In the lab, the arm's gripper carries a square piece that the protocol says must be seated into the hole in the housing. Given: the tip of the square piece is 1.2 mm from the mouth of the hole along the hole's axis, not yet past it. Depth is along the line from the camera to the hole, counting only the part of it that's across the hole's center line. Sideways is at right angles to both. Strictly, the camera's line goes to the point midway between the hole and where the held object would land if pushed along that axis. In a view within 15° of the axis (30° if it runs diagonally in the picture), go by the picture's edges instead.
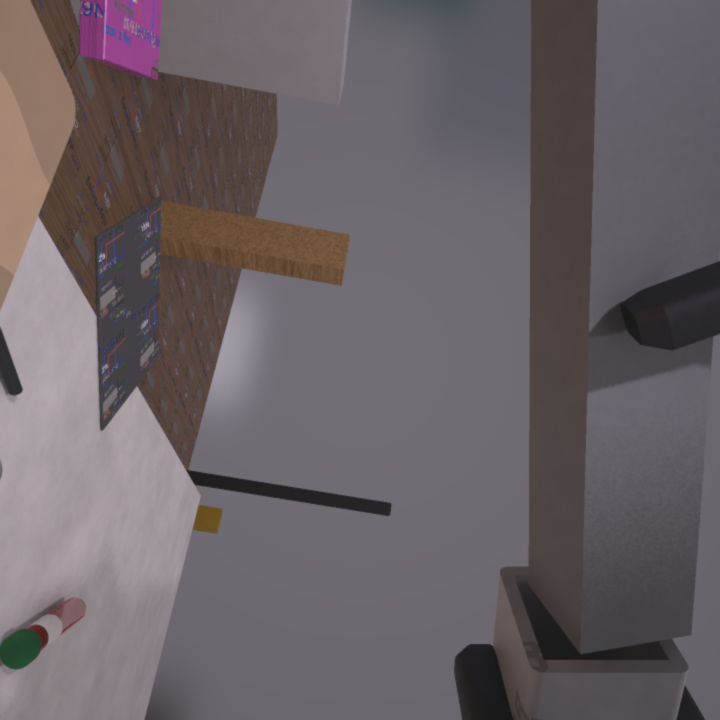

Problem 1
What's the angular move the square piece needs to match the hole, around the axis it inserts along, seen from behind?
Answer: 9 degrees clockwise
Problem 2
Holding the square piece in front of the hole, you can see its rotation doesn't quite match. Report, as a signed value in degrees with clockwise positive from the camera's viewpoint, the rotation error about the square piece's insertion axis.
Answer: -9 degrees
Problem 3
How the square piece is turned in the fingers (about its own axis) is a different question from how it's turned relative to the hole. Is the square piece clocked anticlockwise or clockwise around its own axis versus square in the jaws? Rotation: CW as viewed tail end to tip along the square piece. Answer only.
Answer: anticlockwise
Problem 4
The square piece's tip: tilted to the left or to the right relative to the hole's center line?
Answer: right
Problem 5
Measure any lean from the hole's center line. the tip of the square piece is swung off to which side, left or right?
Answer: right
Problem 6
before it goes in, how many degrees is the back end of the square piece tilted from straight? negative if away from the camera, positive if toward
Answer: -5°
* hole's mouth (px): (584, 613)
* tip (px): (603, 608)
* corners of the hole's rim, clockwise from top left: (513, 575), (619, 575), (669, 660), (543, 660)
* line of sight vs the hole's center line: 50 deg
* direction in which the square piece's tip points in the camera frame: [0.06, 0.97, 0.23]
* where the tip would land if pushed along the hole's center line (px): (602, 616)
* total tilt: 8 deg
